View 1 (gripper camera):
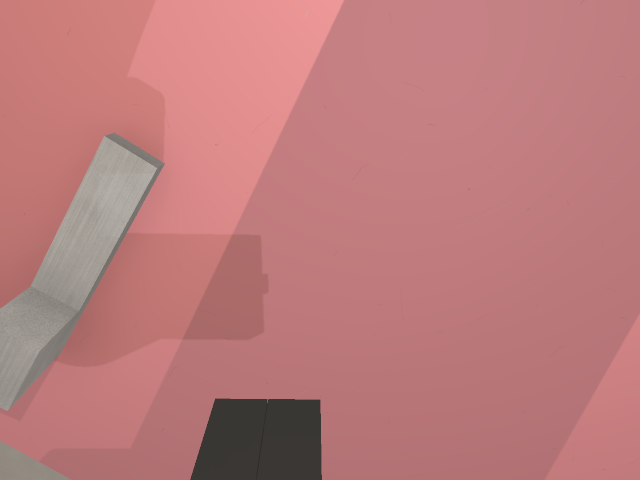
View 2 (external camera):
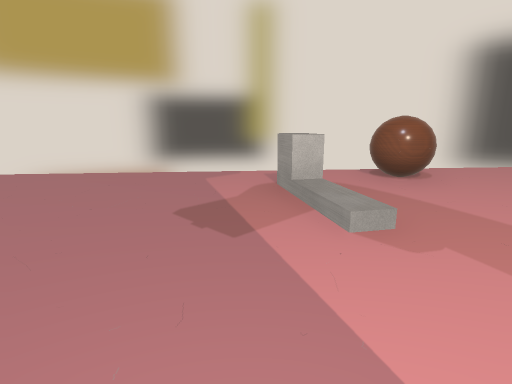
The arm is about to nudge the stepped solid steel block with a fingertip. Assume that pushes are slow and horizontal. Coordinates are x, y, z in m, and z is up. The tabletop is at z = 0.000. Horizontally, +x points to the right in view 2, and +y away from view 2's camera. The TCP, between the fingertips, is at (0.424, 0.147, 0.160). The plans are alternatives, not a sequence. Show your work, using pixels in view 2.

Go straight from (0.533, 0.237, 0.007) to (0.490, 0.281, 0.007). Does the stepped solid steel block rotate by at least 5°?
Center of mass: (308, 172)
Path: (369, 196) to (305, 185)
Looking along the push, its line passes 0.001 m right of the center of mass.
The fingertip meets that side 57° from head-on, so it slides along it, and the force ends up left of the center of mass.
That turns it clockwise.
Answer: Yes

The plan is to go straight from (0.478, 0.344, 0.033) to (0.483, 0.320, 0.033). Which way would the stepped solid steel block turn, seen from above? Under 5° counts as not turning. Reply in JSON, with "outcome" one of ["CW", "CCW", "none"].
Center of mass: (308, 172)
Path: (285, 151) to (293, 153)
The line of the push goes through the center of mass.
That leaves almost no lever to turn it.
Answer: {"outcome": "none"}

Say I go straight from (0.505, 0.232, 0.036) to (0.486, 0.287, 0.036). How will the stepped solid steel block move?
Center of mass: (308, 172)
Path: (337, 159) to (300, 152)
Looking along the push, its line passes 0.002 m left of the center of mass.
That leaves almost no lever to turn it.
Answer: It slides along with almost no turn.
